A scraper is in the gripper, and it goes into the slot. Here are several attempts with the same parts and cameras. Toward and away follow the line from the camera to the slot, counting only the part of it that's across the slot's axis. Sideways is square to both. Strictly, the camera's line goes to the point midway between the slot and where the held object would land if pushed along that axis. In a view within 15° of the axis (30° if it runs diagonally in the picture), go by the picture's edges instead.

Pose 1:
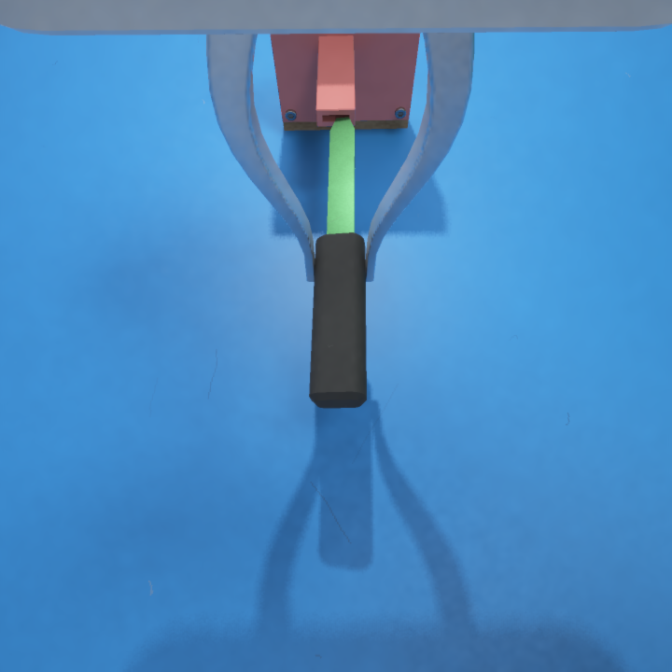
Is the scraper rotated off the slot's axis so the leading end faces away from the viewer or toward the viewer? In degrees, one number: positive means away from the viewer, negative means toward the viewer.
-3.4
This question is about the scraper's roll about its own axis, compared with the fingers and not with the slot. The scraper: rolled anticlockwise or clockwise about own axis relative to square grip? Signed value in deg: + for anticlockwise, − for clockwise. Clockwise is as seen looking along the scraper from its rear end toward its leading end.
7.1
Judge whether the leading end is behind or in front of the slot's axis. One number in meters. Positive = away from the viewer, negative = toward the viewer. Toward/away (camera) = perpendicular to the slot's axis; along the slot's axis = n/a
-0.0001
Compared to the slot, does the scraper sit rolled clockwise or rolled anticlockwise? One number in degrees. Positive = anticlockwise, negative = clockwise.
6.2
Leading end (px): [342, 118]
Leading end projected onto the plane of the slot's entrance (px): [342, 118]
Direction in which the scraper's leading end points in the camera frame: [0.02, -0.91, 0.41]
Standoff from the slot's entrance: 0.0002 m

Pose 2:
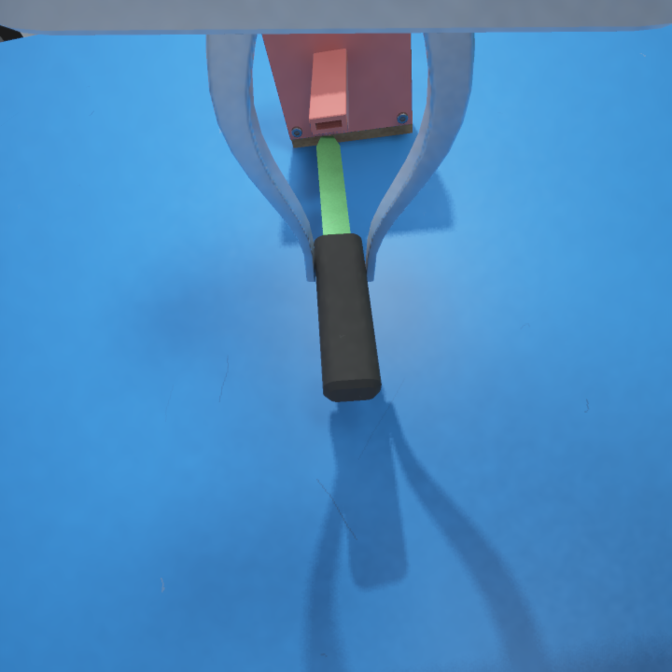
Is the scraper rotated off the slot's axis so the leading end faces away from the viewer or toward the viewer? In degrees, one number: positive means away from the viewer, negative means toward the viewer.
0.8
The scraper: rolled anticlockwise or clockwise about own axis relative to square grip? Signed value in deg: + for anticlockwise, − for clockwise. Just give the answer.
0.0
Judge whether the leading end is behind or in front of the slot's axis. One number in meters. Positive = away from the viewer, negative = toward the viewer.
0.0039
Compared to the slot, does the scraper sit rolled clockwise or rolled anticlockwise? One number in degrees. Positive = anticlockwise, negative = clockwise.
-8.4
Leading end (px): [327, 137]
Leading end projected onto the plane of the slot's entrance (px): [327, 132]
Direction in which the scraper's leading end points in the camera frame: [-0.07, -0.85, 0.52]
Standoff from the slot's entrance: 0.0035 m

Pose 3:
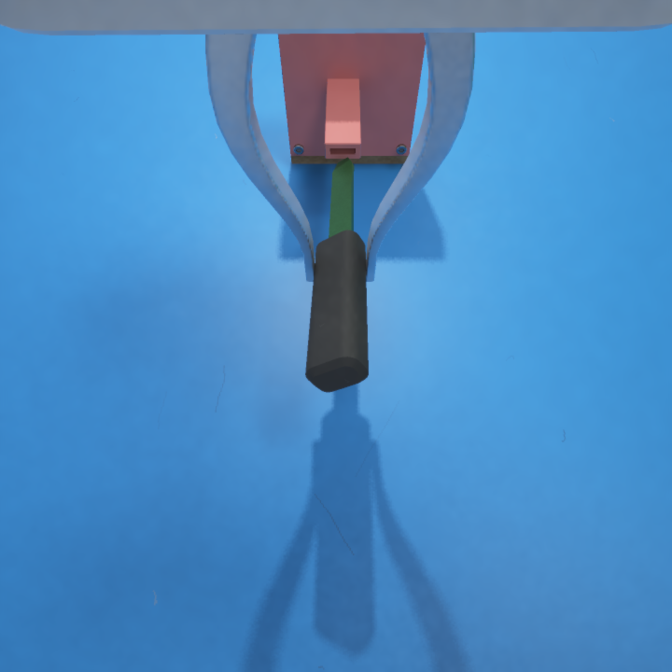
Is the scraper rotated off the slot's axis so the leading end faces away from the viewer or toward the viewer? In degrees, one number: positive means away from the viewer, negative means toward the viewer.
8.8
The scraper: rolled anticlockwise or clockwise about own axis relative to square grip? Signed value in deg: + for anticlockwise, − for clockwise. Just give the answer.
31.1
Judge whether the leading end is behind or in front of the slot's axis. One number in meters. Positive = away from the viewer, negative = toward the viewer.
0.0049
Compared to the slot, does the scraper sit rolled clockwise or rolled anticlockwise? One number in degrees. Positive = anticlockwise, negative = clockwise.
31.2
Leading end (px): [343, 160]
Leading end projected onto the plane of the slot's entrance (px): [343, 160]
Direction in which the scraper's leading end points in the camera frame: [0.03, -0.76, 0.65]
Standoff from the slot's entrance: 0.0004 m

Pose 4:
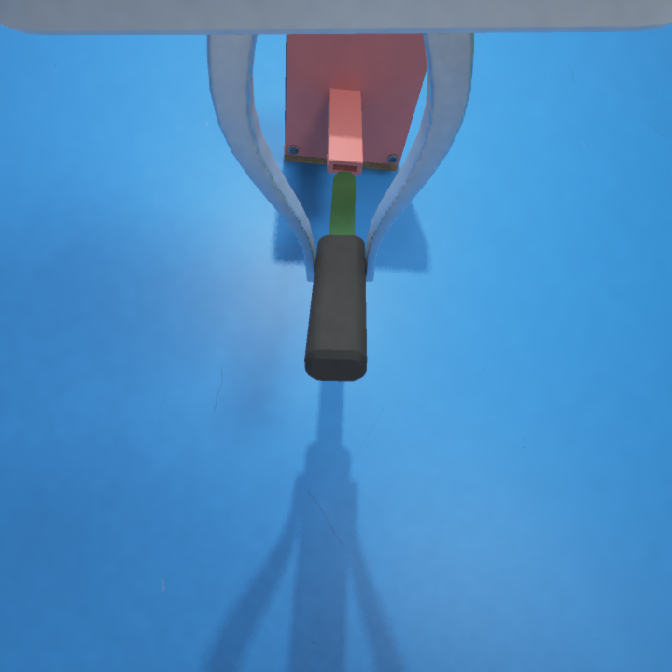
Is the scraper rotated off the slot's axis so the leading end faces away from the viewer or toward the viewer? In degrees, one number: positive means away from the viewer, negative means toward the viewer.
17.7
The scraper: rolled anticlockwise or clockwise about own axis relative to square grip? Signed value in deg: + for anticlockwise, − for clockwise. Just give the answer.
-0.3
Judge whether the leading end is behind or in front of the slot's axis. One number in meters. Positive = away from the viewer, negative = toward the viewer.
0.0000
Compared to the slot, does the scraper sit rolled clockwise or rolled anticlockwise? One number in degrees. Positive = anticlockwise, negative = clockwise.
6.8
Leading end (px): [344, 172]
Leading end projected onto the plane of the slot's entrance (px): [344, 167]
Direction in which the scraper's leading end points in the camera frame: [0.04, -0.70, 0.71]
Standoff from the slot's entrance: 0.0031 m

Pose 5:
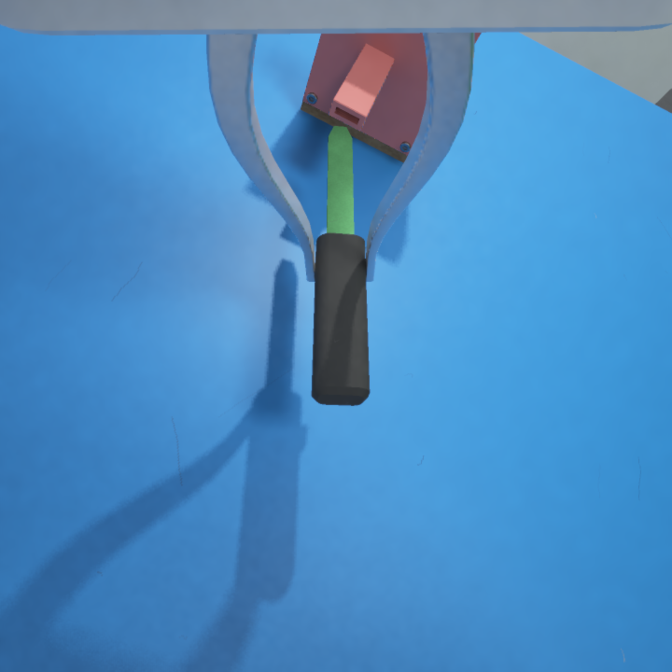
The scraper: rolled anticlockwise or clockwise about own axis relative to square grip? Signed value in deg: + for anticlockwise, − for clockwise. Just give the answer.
-6.2
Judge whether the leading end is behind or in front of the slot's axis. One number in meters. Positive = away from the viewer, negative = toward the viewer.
-0.0017
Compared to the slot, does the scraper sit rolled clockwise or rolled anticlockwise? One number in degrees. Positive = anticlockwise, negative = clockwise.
12.1
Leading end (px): [340, 127]
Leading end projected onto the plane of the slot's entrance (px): [347, 112]
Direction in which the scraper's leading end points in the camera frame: [0.00, -0.88, 0.47]
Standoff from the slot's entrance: 0.0122 m

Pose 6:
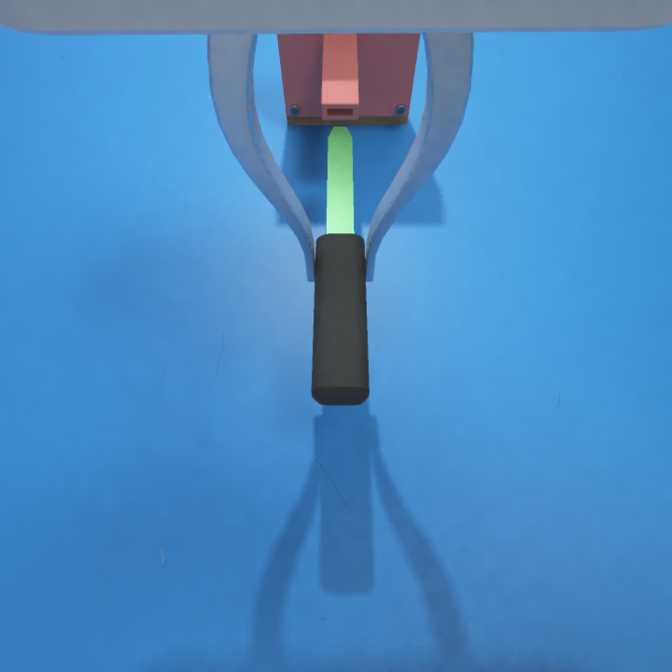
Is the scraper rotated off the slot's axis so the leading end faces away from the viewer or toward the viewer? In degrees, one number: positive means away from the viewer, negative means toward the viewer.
0.0
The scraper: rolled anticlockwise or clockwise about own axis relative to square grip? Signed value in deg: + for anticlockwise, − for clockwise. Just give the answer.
0.0
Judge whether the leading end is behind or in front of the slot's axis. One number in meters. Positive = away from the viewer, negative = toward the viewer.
0.0000
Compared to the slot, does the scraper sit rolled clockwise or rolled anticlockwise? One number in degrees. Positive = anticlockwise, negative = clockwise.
0.0
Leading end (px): [340, 127]
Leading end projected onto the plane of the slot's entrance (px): [340, 112]
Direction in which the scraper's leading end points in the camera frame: [0.00, -0.88, 0.47]
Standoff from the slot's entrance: 0.0105 m

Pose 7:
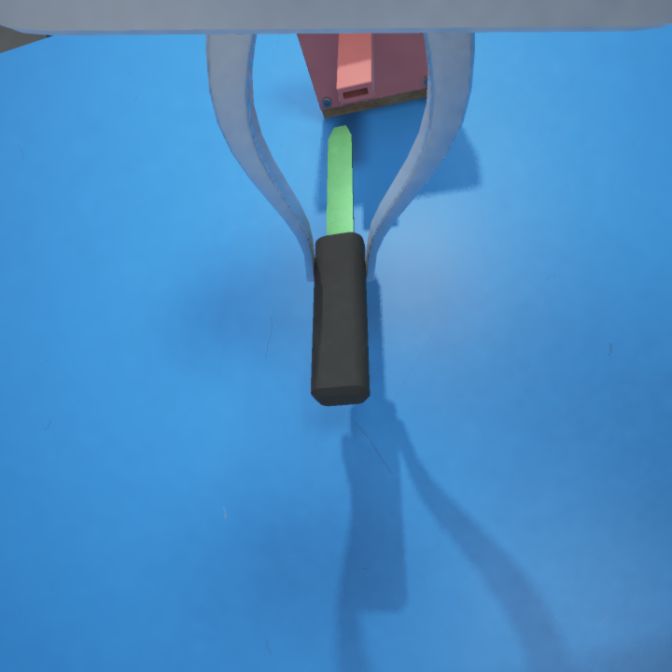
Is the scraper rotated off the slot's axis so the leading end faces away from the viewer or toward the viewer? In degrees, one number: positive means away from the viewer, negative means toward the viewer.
0.2
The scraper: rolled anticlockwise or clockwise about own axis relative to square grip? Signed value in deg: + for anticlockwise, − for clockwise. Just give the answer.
13.0
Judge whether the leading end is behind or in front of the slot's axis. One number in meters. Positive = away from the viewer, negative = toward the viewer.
-0.0018
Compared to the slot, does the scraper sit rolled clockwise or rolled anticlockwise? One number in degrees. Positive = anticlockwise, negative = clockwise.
-0.9
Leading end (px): [340, 127]
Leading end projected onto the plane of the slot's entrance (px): [341, 89]
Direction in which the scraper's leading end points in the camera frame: [0.00, -0.88, 0.47]
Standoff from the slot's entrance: 0.0267 m
